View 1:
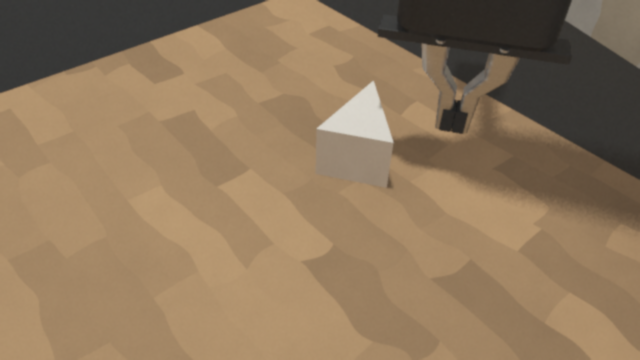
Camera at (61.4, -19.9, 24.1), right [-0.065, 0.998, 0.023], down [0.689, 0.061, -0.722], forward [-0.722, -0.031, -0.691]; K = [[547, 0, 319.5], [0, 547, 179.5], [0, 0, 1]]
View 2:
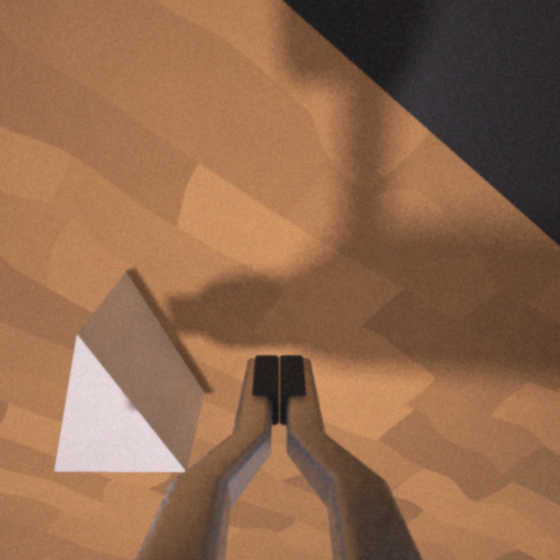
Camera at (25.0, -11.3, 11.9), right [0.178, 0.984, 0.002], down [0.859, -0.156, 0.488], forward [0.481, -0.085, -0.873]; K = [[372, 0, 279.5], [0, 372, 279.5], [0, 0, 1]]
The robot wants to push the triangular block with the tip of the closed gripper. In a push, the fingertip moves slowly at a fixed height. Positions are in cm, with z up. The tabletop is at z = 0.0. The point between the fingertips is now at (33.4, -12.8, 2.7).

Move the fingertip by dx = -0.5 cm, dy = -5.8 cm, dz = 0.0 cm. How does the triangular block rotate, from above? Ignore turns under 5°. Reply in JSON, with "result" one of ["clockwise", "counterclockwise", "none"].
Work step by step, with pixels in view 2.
The push goes from (279, 370) to (103, 382).
In view 2, it goes mostly left.
The center of mass is at (128, 391). Projected to the push's height, it's at (119, 409).
The push's line passes above the center of mass.
Pushing left, above the center of mass, turns it counterclockwise.
Answer: {"result": "counterclockwise"}
